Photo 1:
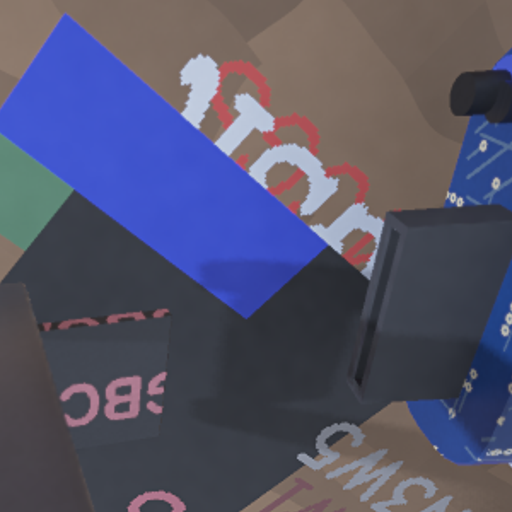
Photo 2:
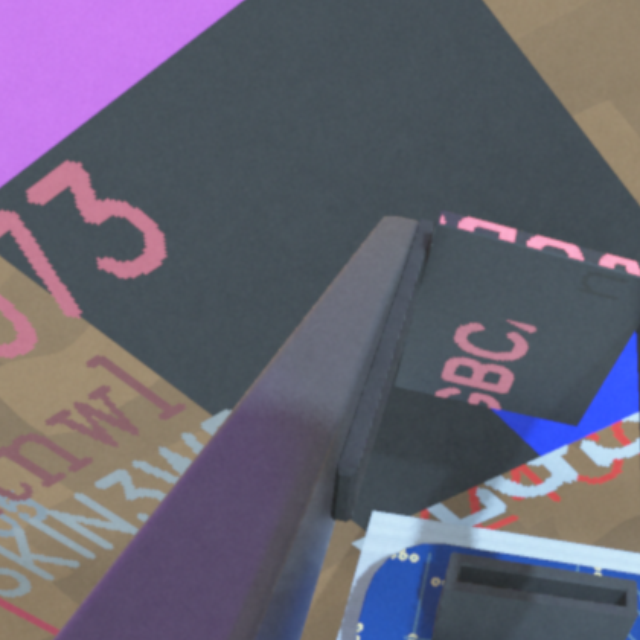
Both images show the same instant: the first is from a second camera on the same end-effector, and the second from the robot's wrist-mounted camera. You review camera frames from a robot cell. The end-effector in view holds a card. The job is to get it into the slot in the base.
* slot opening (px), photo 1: (373, 314)
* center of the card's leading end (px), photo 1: (163, 376)
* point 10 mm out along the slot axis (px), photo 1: (299, 318)
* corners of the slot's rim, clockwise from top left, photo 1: (389, 227), (398, 235), (358, 388), (352, 379)
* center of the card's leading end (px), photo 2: (488, 400)
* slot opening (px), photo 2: (544, 584)
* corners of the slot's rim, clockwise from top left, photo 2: (461, 564), (626, 589), (626, 605), (458, 579)
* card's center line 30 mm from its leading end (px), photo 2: (549, 258)
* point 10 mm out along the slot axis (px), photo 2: (560, 543)
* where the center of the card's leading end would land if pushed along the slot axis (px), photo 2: (455, 528)
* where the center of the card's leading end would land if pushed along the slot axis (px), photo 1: (336, 366)
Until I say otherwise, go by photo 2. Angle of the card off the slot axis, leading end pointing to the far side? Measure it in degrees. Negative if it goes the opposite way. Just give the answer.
12
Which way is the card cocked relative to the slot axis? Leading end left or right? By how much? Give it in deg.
left, 6°
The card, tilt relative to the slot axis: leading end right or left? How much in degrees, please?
left, 6°
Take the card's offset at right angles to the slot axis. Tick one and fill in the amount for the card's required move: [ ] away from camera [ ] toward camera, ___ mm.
Toward camera, 4 mm
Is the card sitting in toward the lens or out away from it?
out
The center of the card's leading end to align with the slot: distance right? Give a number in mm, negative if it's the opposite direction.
15
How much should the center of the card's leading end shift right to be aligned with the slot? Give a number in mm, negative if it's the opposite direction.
15
